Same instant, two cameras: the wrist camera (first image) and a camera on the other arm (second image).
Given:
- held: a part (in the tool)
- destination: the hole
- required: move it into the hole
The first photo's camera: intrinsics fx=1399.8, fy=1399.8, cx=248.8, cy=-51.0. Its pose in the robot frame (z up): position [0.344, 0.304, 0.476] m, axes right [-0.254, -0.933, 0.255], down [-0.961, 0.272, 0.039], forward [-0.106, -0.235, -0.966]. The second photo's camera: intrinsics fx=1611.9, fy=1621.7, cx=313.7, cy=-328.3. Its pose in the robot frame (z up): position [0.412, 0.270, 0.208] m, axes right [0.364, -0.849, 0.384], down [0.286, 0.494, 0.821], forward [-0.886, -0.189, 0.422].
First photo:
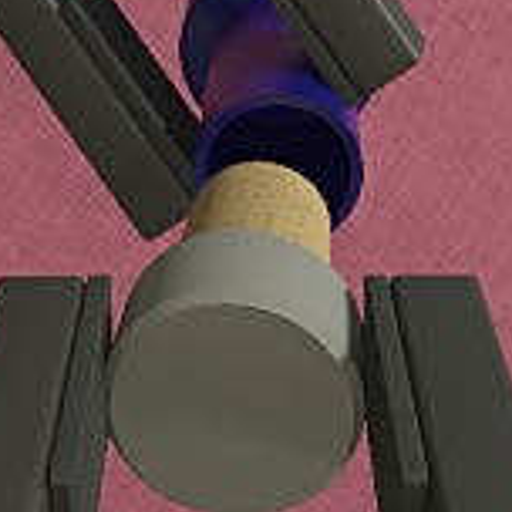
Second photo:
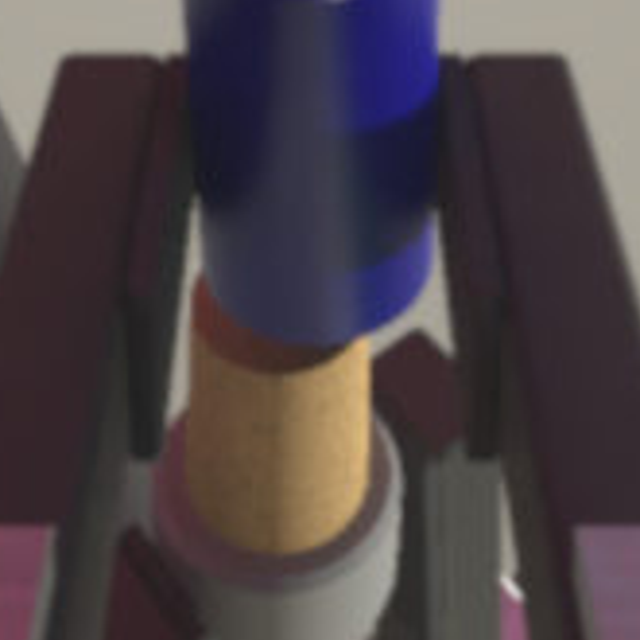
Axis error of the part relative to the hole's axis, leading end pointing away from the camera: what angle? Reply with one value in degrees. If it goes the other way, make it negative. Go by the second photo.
1
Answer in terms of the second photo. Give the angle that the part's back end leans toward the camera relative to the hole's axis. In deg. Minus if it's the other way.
1
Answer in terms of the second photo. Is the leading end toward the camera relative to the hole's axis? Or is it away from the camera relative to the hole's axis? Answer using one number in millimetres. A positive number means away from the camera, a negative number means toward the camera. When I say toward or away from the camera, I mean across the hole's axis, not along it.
1
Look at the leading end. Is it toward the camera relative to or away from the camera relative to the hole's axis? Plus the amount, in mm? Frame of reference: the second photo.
1 mm away
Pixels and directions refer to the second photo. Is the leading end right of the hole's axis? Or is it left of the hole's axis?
Left
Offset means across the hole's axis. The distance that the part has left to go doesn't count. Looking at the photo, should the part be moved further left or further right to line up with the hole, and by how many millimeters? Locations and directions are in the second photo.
Further right, 4 mm
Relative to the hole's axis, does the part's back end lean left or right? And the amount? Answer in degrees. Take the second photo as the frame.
3° left
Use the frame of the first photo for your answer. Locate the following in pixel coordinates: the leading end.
(259, 226)
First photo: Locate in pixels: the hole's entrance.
(278, 172)
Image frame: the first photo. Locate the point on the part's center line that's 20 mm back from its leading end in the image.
(245, 317)
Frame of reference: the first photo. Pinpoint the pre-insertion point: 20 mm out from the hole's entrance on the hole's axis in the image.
(276, 251)
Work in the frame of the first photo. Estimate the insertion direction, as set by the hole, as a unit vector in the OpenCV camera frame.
[0.03, -0.28, 0.96]
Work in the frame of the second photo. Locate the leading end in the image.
(279, 299)
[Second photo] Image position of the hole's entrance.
(317, 247)
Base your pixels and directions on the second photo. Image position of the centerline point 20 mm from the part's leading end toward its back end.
(276, 446)
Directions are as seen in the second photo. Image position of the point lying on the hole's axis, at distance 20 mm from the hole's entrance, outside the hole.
(321, 397)
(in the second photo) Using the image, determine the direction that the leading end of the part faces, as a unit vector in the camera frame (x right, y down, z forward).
[0.02, -0.89, -0.45]
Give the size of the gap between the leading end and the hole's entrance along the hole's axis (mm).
8
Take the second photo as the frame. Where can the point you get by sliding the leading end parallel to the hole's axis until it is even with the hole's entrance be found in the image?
(276, 236)
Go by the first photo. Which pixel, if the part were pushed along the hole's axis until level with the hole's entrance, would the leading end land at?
(261, 196)
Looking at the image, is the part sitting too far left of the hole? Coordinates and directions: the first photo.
Yes
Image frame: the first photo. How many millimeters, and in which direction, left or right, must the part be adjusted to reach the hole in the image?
2 mm, right
